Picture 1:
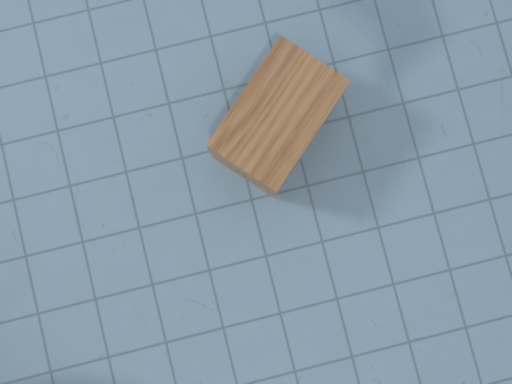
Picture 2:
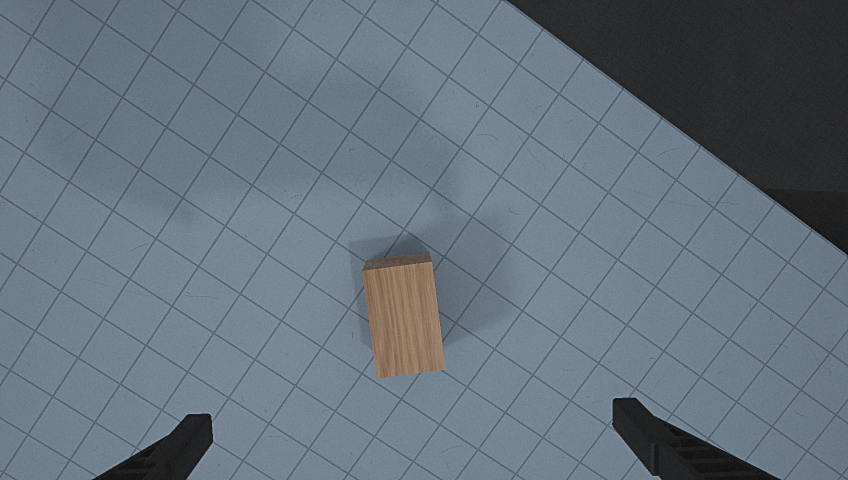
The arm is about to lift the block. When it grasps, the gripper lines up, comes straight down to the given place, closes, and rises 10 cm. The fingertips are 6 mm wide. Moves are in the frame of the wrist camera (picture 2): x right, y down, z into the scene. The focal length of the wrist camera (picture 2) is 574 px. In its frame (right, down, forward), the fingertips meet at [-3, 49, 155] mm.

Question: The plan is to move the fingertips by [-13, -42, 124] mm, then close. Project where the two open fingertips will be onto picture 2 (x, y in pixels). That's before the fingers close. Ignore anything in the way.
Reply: [281, 256] and [503, 249]

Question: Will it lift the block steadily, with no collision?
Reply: No.

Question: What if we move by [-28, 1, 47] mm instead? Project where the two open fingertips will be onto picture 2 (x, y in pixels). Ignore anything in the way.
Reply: [181, 386] and [488, 375]

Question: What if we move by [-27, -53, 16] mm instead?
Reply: [141, 230] and [505, 219]
